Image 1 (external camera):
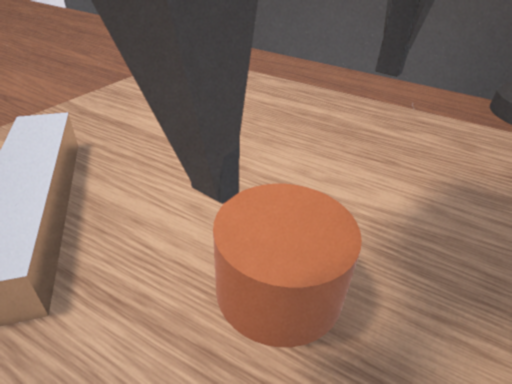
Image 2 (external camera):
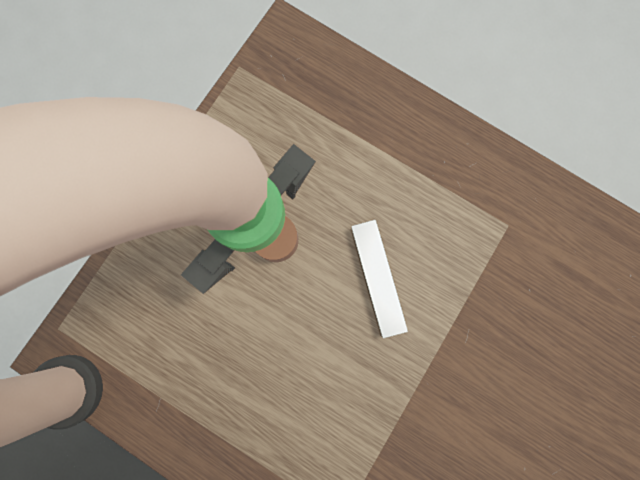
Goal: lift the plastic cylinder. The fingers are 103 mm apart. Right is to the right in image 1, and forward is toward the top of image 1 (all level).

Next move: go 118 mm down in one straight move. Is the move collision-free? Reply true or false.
false
